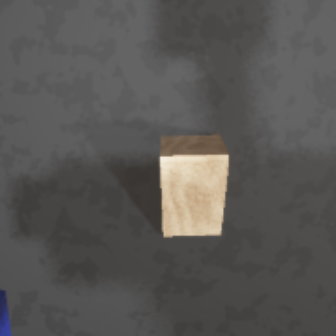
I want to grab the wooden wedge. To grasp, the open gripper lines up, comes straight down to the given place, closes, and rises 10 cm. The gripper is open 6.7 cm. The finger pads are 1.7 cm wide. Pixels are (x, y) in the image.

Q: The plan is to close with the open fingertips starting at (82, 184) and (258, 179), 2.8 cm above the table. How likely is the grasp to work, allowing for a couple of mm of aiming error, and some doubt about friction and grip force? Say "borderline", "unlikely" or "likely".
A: likely
